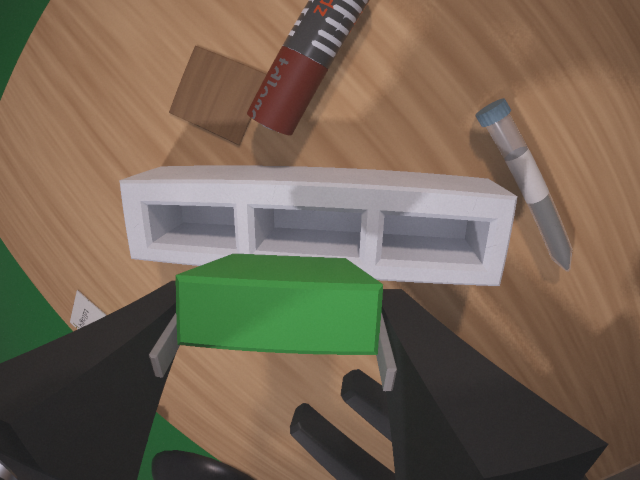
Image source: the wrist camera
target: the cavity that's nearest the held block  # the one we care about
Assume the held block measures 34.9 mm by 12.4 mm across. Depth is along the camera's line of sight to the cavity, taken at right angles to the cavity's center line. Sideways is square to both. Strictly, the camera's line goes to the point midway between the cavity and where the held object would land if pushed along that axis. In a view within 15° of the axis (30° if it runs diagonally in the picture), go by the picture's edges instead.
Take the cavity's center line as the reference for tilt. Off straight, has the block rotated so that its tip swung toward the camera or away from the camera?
Away from the camera
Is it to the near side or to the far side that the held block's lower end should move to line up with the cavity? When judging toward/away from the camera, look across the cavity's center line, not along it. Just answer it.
Near side
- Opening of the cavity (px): x=305, y=234
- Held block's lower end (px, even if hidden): x=288, y=275
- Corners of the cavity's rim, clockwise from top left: x=252, y=209, x=361, y=214, x=359, y=259, x=254, y=252
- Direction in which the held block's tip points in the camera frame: [-0.05, -0.03, 1.00]
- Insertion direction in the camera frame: [0.13, -0.35, 0.93]
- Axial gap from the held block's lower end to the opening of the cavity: 21.5 mm
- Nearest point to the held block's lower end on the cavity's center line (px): x=293, y=257
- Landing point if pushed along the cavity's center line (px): x=301, y=249
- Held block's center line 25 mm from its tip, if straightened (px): x=267, y=318
